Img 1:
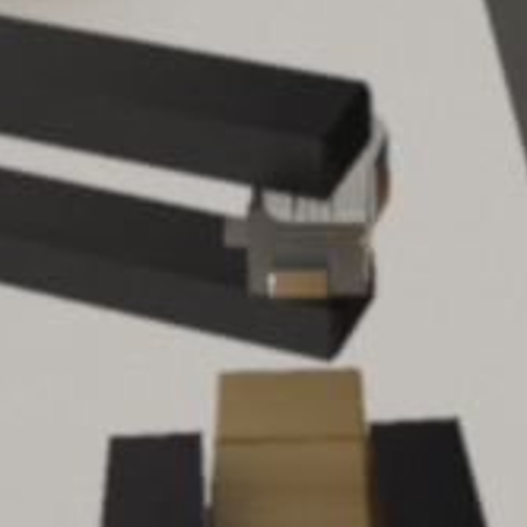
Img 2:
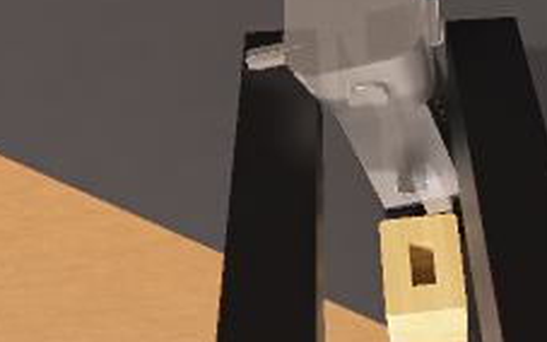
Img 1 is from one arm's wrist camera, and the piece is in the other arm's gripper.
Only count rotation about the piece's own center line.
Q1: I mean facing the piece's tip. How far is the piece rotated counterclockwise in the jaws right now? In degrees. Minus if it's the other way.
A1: +1
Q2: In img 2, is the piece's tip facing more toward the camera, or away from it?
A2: away
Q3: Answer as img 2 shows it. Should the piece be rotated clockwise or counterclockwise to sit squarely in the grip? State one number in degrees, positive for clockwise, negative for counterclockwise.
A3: -1
